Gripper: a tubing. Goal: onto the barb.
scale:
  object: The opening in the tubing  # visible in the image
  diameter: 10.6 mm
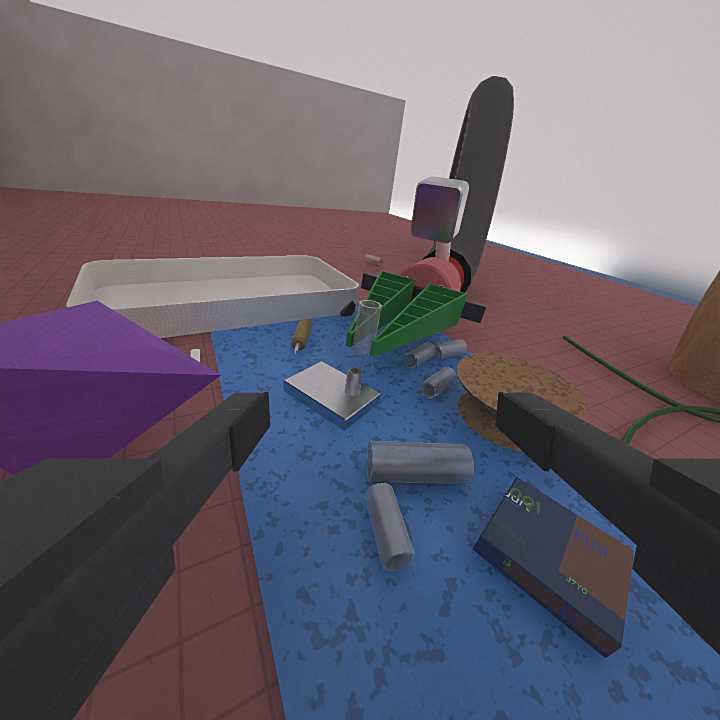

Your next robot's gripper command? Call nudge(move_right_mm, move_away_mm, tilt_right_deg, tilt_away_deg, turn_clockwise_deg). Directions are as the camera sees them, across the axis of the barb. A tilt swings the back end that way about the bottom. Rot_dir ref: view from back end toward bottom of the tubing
nudge(-3.2, -8.6, -2, -1, 0)
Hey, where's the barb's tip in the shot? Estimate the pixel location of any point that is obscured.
[354, 370]
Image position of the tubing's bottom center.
[362, 349]
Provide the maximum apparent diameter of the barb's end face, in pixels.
13 px
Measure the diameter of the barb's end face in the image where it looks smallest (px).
7 px
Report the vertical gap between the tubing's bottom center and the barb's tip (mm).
10.6 mm
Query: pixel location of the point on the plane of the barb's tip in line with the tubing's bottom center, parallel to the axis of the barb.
[360, 363]
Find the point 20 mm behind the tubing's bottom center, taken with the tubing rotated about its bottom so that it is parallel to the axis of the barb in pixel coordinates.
[366, 320]
